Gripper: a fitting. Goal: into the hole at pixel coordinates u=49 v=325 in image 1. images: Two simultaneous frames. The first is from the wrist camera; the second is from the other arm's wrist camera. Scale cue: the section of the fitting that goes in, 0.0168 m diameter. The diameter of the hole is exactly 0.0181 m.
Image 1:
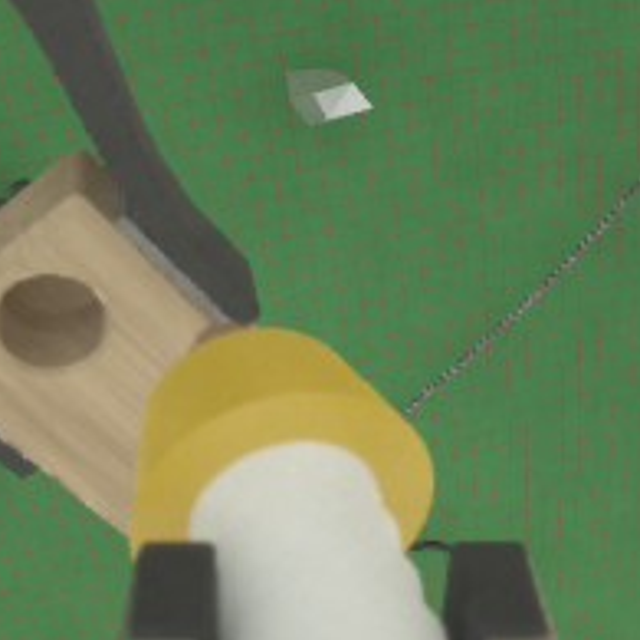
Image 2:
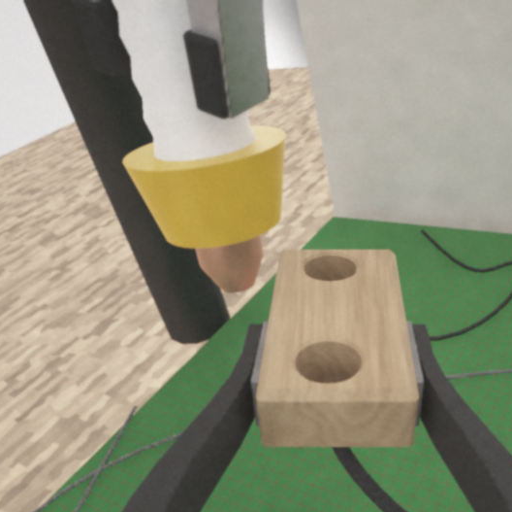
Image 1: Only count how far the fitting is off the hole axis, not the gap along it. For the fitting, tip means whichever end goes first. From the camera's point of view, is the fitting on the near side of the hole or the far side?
The near side.
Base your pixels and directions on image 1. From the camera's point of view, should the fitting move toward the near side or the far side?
Toward the far side.
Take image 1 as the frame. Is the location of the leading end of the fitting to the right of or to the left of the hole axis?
right
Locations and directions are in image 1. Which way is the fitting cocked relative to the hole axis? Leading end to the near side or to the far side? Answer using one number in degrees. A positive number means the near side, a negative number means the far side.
-1
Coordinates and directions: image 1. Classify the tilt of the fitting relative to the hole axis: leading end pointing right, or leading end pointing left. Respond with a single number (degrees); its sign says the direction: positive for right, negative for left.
-8
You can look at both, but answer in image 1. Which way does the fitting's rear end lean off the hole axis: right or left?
right
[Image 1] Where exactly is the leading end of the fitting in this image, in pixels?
(222, 347)
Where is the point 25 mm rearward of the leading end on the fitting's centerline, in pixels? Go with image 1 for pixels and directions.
(263, 458)
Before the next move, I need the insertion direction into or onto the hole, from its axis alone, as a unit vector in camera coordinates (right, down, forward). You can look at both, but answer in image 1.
[-0.12, -0.71, 0.70]
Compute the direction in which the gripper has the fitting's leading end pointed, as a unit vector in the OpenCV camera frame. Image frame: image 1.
[-0.25, -0.69, 0.68]
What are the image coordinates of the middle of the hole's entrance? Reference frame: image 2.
(328, 358)
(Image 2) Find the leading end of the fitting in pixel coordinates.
(238, 285)
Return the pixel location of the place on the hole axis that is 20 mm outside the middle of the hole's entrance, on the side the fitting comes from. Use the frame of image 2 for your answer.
(327, 296)
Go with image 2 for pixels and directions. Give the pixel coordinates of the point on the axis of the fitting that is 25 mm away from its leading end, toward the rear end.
(216, 193)
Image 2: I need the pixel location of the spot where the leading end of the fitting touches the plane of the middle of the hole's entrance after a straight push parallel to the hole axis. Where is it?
(244, 333)
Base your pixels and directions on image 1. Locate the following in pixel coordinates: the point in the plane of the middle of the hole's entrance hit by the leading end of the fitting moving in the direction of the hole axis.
(215, 287)
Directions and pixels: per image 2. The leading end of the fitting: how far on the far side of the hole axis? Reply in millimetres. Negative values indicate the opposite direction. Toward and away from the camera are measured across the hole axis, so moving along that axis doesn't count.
14.5
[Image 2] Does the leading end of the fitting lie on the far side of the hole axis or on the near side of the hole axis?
far side
